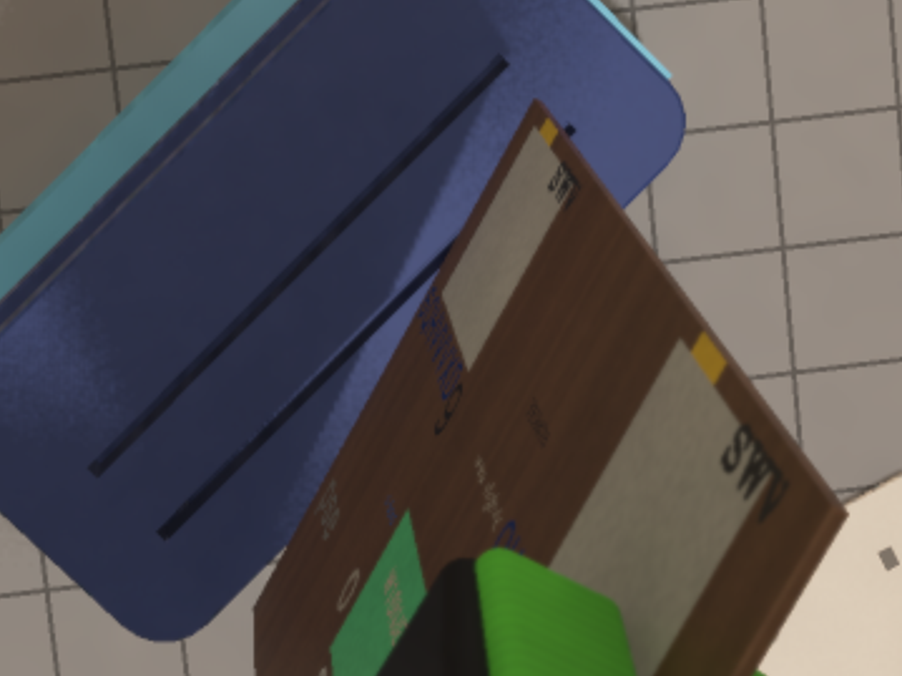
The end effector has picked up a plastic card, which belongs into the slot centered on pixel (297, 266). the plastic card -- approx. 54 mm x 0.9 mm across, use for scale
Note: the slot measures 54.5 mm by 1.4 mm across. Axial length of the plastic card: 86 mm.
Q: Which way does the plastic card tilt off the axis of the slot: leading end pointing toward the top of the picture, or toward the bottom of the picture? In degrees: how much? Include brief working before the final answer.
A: Leading end at [395, 359]
30 mm back along its center line: [428, 497]
If it were straight, that would be at [432, 469]
The difference has a component of 28.2 px toward the bottom of the picture
At about 12.98 px/mm, that's 28.2 / 12.98 = 2.2 mm
Its tail end leans asin(2.2 / 30) = 4° that way, so its leading end points toward the top of the picture
So: 4° up
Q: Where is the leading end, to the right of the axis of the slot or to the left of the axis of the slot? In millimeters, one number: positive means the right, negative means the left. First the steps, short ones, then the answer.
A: Leading end at [395, 359], slot at [297, 266]
Gap along the axis ≈ 5.8 mm
Pushed straight in, it lands at [389, 341]
Its miss has a component of 92.1 px to the right
Scale that way ≈ 10.71 px/mm
Offset = 92.1 / 10.71 = 8.6 mm
So: 8.6
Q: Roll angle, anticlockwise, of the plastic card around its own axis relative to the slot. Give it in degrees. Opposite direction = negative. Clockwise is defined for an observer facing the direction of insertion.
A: 17
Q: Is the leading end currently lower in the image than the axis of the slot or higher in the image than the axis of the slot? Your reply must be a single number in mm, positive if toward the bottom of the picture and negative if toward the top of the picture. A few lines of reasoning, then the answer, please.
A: Leading end at [395, 359], slot at [297, 266]
Gap along the axis ≈ 5.8 mm
Pushed straight in, it lands at [389, 341]
Its miss has a component of 76.1 px toward the bottom of the picture
Scale that way ≈ 10.53 px/mm
Offset = 76.1 / 10.53 = 7.2 mm
So: 7.2
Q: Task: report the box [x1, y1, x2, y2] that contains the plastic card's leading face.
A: [259, 110, 535, 598]
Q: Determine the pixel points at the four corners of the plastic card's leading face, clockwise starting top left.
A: [526, 110], [535, 115], [268, 598], [259, 593]
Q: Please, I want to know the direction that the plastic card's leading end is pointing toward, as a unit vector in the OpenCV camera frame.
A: [-0.04, -0.16, 0.99]
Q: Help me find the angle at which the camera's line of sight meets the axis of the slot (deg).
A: 13
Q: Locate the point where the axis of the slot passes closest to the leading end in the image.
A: [300, 281]
